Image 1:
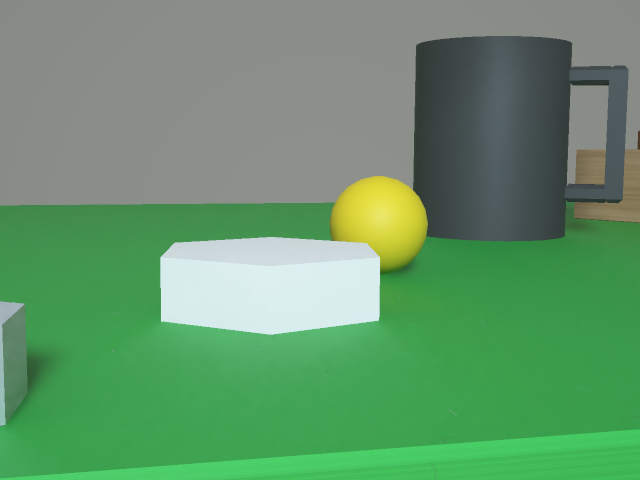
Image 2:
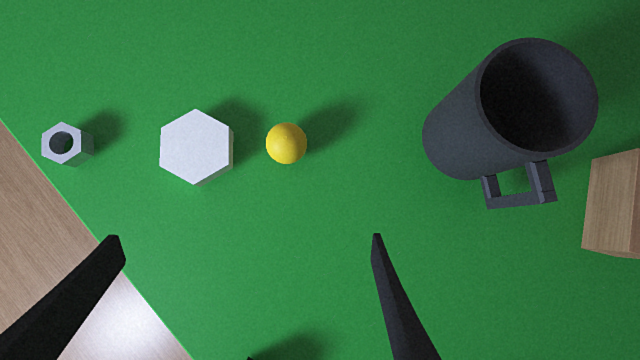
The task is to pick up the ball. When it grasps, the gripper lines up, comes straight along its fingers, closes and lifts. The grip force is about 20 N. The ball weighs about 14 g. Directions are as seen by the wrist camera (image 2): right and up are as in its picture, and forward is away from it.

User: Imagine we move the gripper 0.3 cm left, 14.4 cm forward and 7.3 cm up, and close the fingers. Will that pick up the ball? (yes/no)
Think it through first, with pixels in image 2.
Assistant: Open fingertips: (226, 121) and (340, 122)
Their height above the table: 3.3 cm
Way in: clear.
The fingers overlap it by 0.7 cm from their tips.
They meet a corner or a slope.
That's too steep for friction to hold.
Answer: no

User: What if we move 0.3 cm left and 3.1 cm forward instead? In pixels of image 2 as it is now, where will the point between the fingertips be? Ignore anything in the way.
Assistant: (257, 233)

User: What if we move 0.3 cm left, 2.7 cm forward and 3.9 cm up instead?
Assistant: (255, 150)
